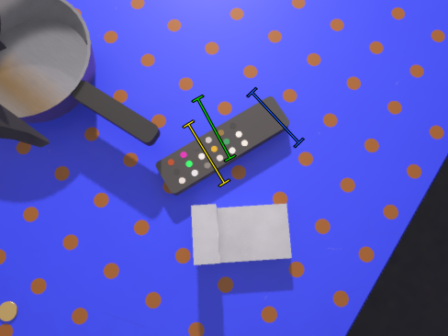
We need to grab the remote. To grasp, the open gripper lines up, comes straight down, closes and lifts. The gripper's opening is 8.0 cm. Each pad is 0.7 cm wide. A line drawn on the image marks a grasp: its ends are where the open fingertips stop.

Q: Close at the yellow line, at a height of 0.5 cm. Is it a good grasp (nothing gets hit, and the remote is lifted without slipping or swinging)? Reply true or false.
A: true
